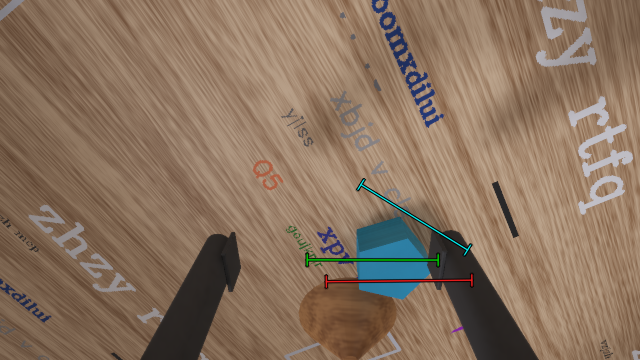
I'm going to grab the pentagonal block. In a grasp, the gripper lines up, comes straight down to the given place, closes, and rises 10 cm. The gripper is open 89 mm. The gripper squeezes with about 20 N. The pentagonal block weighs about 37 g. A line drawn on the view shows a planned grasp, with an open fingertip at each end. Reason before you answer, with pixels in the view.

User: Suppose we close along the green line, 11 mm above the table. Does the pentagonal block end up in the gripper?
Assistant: Open fingertips: [307, 259] and [438, 260]
Way in: clear.
The fingers overlap it by 14 mm from their tips.
Width at the pads: 47 mm
Once gripped, the pads press on it head-on.
Weight: about 37 g
Center of mass: [389, 258], 3 mm horizontally from the middle of where it's gripped
The pads can hold that.
Answer: Yes
